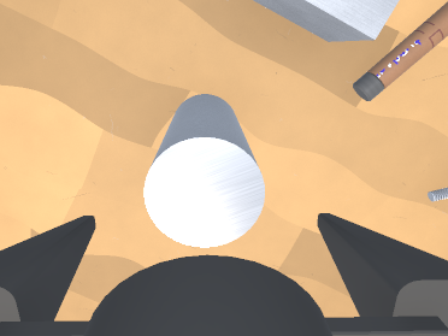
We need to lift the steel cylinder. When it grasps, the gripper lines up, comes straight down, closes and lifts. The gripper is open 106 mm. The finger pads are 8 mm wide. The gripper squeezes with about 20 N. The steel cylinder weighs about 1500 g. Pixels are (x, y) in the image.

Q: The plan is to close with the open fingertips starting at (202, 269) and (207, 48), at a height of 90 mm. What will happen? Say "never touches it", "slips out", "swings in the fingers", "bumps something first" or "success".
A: success
